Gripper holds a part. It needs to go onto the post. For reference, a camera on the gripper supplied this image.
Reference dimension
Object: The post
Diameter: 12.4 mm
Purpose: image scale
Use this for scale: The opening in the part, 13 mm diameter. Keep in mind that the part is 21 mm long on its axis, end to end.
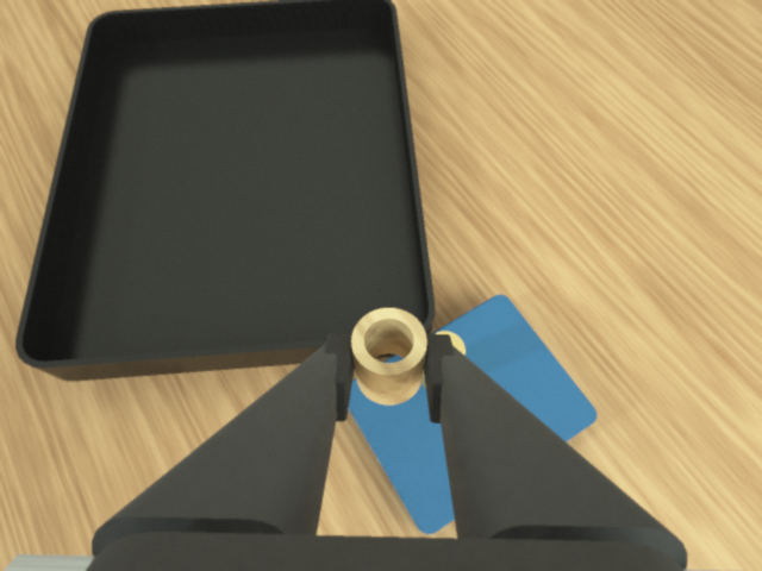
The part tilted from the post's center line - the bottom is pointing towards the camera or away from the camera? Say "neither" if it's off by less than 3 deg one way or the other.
Towards
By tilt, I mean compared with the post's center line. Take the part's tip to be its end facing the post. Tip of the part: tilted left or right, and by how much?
Right by 2°
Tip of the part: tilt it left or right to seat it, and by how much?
Left by 2°
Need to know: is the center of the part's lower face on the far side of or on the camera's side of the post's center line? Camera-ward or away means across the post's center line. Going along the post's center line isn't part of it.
Camera's side
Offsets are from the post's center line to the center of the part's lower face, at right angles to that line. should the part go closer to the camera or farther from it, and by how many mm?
farther from the camera, 13.2 mm
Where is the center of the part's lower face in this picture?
(389, 373)
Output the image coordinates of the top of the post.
(445, 349)
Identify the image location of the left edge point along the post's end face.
(426, 345)
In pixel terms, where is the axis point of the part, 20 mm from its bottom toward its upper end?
(389, 342)
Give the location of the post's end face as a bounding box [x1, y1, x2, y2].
[425, 331, 465, 368]
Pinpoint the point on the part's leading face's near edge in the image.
(382, 404)
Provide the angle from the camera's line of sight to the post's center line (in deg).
19 deg
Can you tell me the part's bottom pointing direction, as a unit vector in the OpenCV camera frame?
[0.02, 0.55, 0.84]
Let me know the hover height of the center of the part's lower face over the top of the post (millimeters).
7.6 mm
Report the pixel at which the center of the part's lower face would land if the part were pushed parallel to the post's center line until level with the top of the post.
(389, 380)
